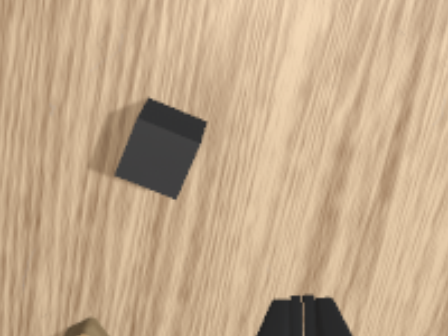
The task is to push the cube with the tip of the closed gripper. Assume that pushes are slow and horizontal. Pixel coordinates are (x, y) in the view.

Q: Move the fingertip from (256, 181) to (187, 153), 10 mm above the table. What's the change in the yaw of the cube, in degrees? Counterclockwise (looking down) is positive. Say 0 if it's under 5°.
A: 0
